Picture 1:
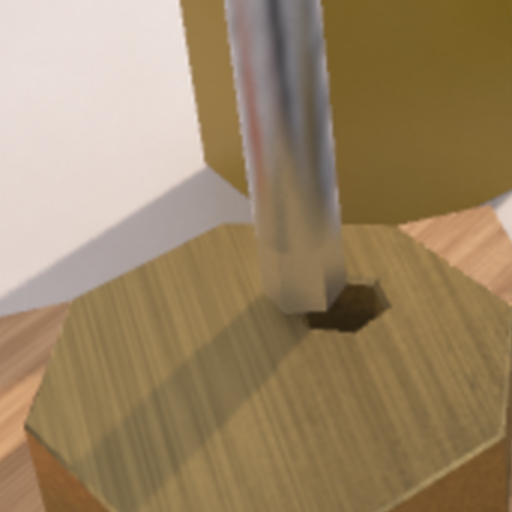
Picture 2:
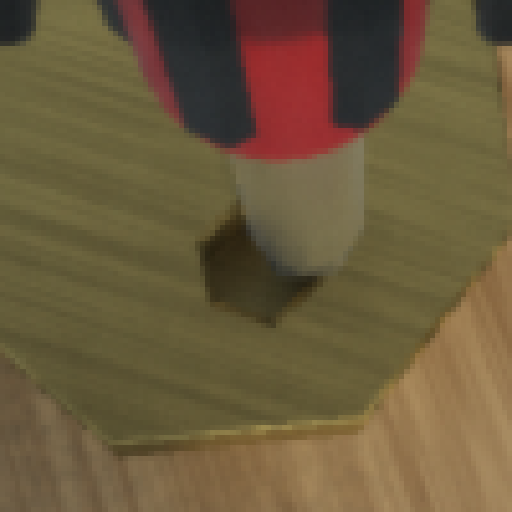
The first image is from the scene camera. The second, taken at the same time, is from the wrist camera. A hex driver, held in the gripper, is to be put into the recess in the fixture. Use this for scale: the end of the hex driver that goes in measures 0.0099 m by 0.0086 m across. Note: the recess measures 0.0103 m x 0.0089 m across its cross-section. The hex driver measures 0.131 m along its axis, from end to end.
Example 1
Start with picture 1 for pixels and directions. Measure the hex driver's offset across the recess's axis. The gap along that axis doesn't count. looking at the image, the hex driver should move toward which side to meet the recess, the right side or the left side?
the right side

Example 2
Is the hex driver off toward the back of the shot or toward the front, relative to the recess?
Toward the back

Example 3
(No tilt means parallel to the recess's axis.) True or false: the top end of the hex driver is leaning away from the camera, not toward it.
False

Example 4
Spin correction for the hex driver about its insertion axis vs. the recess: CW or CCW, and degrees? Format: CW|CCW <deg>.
CW 17

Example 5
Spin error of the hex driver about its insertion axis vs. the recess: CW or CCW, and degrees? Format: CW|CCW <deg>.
CCW 17
